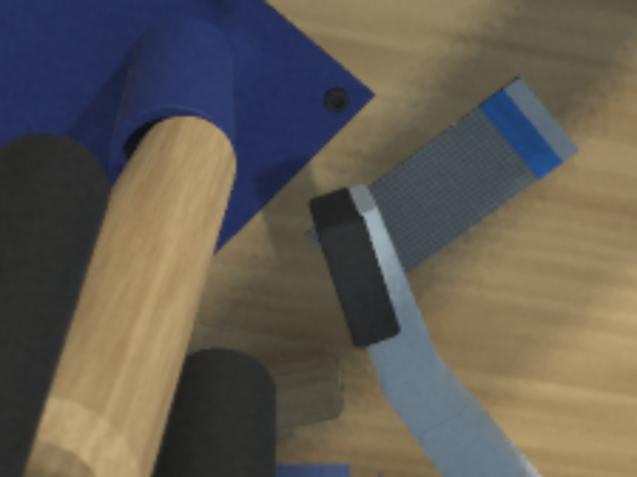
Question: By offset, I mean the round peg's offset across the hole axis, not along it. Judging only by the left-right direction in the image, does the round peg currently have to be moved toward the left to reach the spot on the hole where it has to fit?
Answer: Yes

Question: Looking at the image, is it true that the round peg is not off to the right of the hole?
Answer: No

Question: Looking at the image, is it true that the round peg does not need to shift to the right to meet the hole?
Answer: Yes

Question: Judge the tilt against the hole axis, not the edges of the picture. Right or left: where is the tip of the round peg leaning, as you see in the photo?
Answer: right

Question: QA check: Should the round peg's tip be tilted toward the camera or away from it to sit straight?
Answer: The tip should be tilted 9° toward the camera.

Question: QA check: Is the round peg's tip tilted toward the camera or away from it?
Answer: The tip is tilted 9° away from the camera.

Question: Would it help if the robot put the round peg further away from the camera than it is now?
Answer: Yes

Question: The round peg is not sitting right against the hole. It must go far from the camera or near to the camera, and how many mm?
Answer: Far from the camera, by 3.3 mm.

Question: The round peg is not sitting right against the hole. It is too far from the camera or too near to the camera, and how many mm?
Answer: Too near to the camera, by 3.3 mm.
